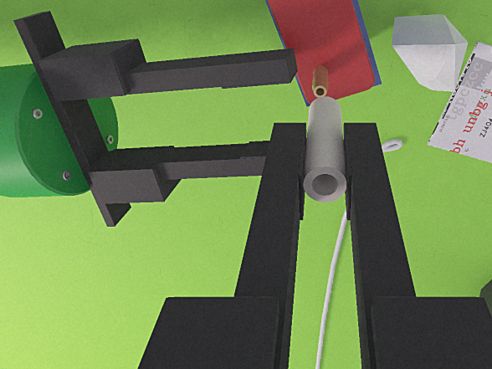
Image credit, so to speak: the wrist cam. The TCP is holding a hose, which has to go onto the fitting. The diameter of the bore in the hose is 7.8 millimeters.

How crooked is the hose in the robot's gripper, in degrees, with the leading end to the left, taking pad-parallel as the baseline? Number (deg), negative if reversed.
0
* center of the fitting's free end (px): (320, 91)
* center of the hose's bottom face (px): (325, 110)
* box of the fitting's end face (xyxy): [313, 85, 326, 97]
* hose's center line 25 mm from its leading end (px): (325, 141)
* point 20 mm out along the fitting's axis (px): (319, 111)
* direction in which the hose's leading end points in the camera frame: [0.00, -0.47, 0.88]
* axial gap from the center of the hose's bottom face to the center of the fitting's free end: 19.6 mm
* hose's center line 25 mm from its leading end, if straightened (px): (325, 141)
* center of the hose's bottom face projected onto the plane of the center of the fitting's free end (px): (325, 91)
